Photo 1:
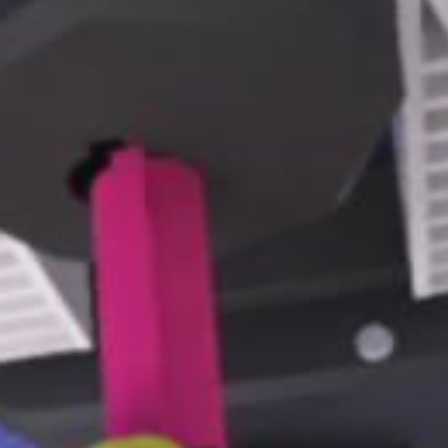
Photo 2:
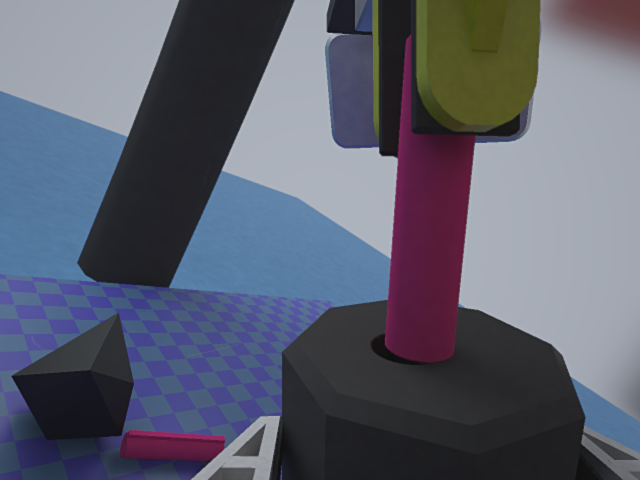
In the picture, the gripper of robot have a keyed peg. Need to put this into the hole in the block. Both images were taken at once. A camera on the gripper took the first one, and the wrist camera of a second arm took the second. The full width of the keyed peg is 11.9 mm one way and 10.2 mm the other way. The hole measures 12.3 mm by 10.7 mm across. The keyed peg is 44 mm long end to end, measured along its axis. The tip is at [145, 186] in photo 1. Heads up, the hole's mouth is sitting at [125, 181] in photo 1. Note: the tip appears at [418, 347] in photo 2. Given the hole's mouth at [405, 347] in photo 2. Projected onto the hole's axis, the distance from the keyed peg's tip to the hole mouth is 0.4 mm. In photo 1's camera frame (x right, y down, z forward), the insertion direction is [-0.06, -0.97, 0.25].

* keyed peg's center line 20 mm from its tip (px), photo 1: [161, 386]
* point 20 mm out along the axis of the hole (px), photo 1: [137, 384]
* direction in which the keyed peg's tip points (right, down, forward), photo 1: [-0.07, -0.96, 0.28]
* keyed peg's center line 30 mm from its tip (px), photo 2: [435, 147]
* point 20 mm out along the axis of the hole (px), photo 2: [414, 220]
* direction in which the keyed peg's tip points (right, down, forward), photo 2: [-0.04, 0.98, 0.18]
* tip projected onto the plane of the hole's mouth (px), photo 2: [418, 350]
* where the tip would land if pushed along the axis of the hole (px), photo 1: [145, 183]

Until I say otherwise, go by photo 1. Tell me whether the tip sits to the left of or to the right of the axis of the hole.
right

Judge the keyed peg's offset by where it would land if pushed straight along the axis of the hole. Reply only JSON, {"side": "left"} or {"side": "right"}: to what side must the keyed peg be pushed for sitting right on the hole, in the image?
{"side": "left"}

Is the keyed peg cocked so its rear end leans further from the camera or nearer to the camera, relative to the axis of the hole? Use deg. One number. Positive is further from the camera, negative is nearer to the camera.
-1.8

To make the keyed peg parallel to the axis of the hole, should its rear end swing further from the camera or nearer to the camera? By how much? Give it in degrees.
further, 1.8°

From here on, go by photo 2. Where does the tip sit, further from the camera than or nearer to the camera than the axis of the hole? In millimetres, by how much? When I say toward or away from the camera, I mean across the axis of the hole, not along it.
nearer, 0.5 mm
